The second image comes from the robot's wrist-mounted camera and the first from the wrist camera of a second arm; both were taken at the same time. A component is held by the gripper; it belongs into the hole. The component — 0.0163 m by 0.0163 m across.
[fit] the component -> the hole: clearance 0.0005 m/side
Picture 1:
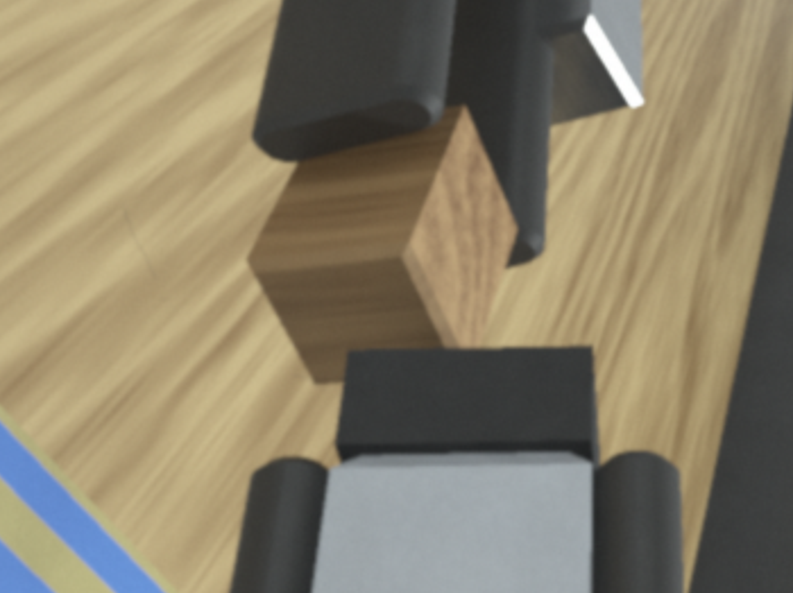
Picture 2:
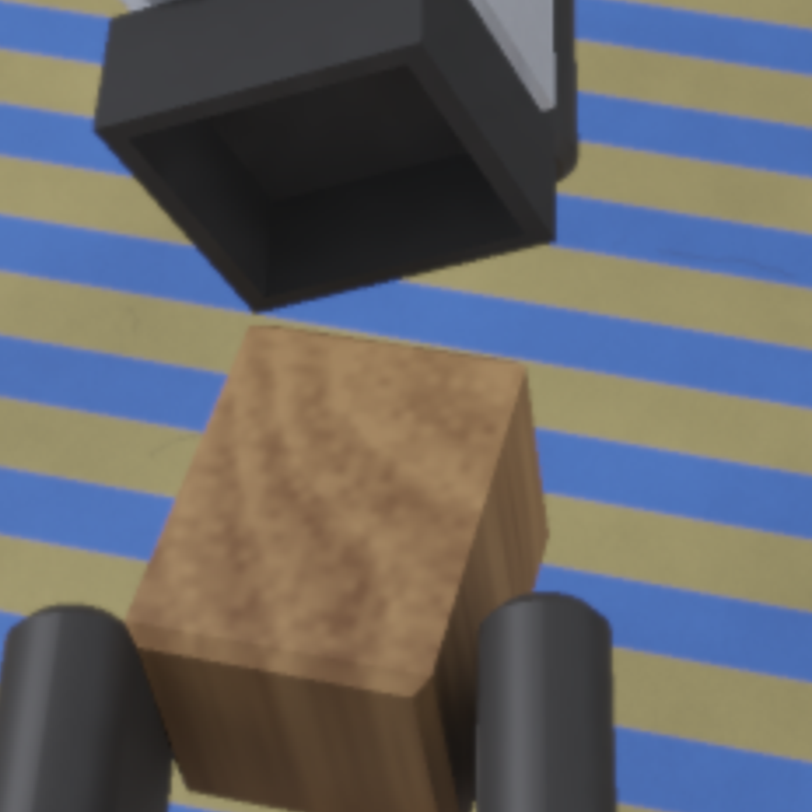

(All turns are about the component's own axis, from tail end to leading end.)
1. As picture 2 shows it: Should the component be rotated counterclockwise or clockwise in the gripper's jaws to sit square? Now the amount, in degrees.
Clockwise, 3.2°

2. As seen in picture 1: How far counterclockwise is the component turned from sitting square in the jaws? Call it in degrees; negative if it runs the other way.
-3.2

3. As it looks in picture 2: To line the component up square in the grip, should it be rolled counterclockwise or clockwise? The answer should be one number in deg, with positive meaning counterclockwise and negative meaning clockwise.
-3.2
